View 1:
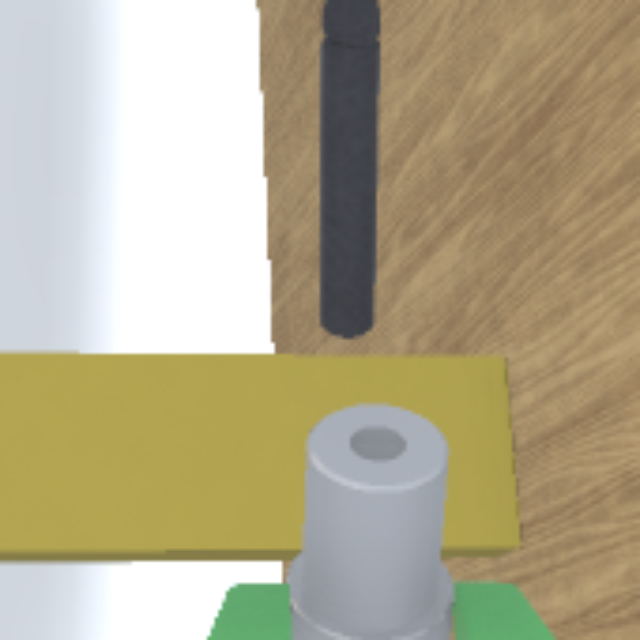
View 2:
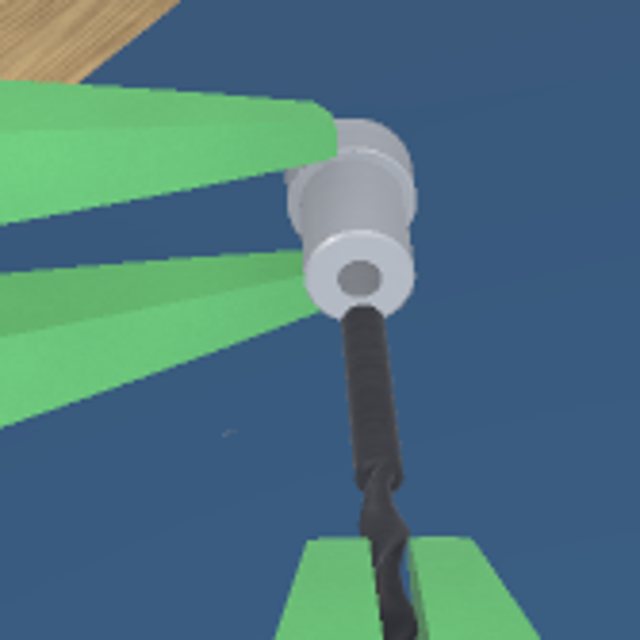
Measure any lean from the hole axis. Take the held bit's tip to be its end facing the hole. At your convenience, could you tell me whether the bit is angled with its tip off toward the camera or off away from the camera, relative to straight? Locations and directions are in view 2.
Away

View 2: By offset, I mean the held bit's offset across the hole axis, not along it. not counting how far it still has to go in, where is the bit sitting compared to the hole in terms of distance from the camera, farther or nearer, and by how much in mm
nearer, 3 mm

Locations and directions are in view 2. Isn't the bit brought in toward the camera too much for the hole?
Yes

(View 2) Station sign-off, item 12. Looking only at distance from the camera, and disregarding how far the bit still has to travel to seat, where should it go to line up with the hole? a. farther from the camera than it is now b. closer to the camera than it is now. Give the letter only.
a
